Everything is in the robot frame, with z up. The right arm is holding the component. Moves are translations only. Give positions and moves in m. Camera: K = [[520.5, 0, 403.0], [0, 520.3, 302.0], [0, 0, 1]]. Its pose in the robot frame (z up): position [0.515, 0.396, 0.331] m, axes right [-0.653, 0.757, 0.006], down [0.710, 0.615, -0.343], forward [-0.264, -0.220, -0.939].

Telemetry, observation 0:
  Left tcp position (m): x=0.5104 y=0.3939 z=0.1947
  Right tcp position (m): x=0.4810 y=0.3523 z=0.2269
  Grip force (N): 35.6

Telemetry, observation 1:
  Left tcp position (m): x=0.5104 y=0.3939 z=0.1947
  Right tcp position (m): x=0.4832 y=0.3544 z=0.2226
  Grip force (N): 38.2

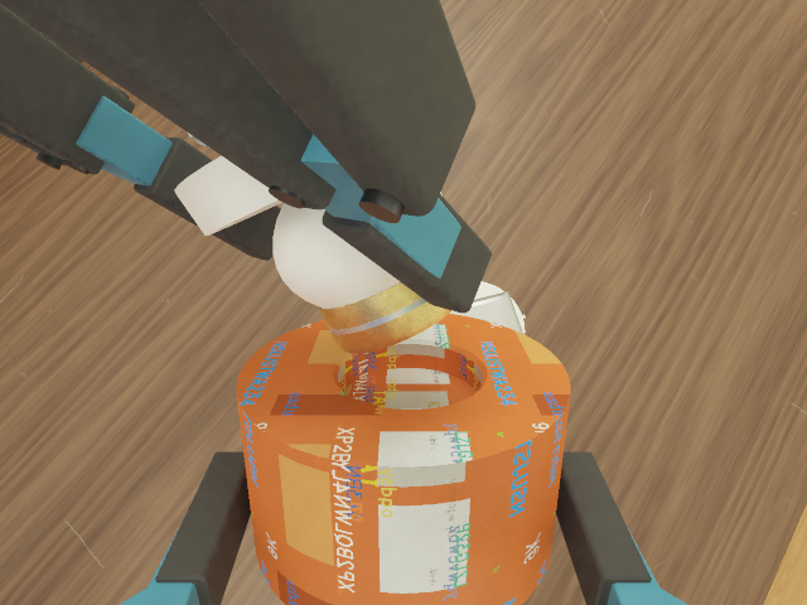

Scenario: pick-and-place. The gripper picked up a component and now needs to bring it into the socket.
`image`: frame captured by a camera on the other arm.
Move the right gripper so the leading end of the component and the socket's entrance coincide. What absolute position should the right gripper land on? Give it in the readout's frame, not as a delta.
x=0.4894 y=0.3624 z=0.2168
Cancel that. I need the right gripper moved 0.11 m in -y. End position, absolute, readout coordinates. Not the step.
x=0.4832 y=0.2444 z=0.2226
